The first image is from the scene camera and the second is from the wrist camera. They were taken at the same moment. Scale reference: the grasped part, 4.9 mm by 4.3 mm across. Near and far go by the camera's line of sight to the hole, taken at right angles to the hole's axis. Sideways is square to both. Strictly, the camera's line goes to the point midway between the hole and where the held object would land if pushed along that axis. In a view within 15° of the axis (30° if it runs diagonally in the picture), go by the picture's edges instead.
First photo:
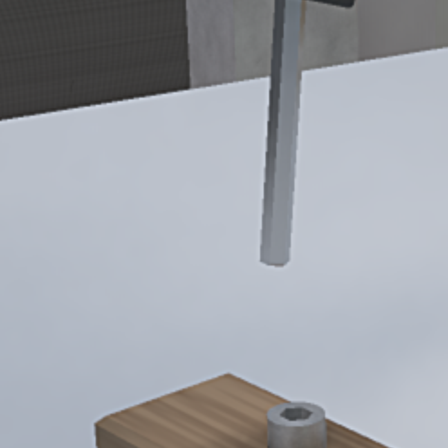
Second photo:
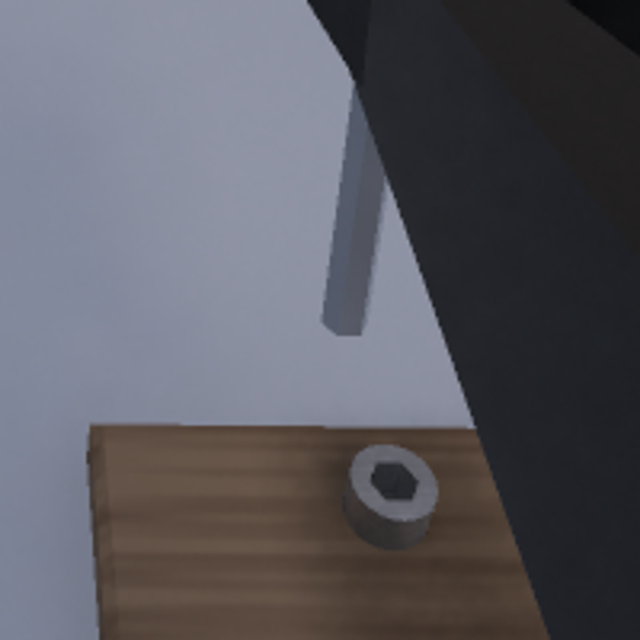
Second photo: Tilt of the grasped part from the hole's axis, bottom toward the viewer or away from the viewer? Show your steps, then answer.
If it were straight, the grasped part would be seen about 41° from end-on
It's seen about 48° from end-on
Its rear end leans 48 - 41 = 7° away from the viewer, so its bottom points toward the viewer
Answer: toward
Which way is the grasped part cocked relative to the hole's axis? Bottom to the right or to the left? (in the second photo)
right
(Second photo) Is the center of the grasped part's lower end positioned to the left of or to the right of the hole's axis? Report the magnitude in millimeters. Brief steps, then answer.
Bottom at (344, 324), hole at (394, 481)
Gap along the axis ≈ 23.0 mm
Pushed straight in, it lands at (312, 453)
Its miss has a component of 86.3 px to the left
Scale that way ≈ 9.36 px/mm
Offset = 86.3 / 9.36 = 9.2 mm
Answer: left, 9.2 mm
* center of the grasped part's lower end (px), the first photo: (274, 263)
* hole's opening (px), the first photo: (296, 414)
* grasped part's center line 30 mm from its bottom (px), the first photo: (286, 74)
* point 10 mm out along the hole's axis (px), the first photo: (294, 357)
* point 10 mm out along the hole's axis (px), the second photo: (410, 427)
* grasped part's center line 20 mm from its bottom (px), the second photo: (366, 172)
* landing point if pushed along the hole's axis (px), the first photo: (278, 392)
